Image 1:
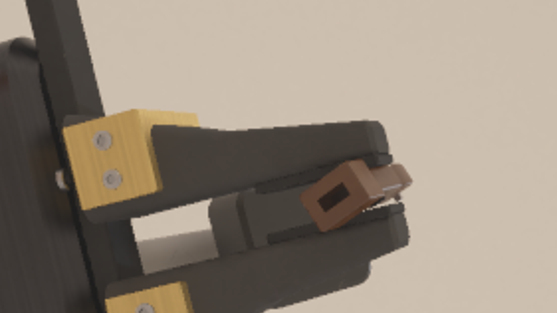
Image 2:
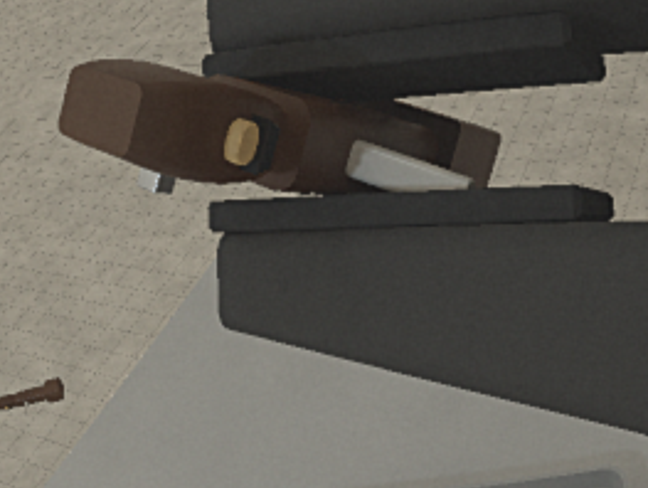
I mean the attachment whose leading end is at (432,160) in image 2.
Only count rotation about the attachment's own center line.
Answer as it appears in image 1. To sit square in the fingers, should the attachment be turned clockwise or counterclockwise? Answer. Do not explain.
Clockwise

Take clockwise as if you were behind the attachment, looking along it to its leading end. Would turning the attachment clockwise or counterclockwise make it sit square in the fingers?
Counterclockwise
